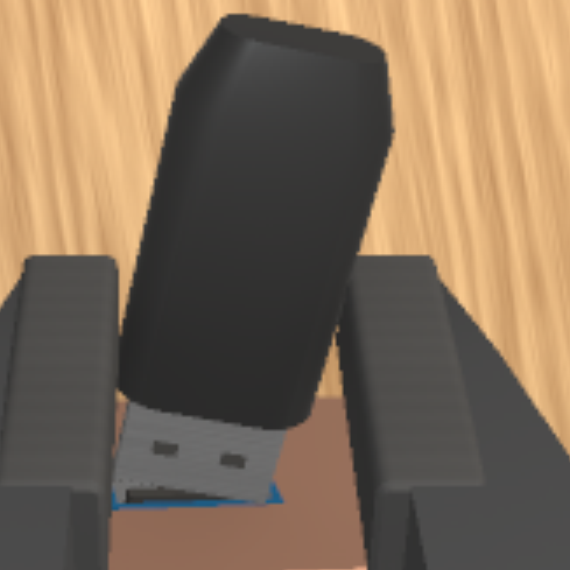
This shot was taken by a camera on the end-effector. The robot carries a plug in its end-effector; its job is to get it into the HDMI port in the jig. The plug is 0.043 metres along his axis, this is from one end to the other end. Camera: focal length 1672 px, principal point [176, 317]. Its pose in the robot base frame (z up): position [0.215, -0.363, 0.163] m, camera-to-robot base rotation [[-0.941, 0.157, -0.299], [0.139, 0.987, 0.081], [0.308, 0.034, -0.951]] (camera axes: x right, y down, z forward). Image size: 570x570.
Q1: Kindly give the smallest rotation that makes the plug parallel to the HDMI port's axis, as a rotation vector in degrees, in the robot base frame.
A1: [0, 1, 2]
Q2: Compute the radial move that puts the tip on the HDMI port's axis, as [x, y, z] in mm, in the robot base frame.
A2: [-0.1, 0.1, 0.1]
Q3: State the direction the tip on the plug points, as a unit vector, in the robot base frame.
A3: [0.18, 0.85, -0.49]
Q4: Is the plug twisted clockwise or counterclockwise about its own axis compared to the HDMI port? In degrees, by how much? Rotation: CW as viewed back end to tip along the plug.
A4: clockwise, 15.0°
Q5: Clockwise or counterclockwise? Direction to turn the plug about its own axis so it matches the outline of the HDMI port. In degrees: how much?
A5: counterclockwise, 15.0°
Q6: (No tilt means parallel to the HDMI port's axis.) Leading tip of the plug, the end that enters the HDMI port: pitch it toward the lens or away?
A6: Away
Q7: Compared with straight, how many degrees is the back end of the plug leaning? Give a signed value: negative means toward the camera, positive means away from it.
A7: +1.5°
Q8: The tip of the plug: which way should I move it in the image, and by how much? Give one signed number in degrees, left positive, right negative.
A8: -2.3°
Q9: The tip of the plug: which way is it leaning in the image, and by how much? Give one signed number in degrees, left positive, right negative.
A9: 2.3°
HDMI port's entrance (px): [189, 483]
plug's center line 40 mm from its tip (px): [294, 73]
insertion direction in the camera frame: [-0.16, 0.85, 0.50]
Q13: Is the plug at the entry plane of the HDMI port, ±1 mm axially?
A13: yes
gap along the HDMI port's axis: 0.5 mm
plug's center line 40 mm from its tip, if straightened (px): [273, 73]
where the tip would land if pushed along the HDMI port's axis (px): [187, 482]
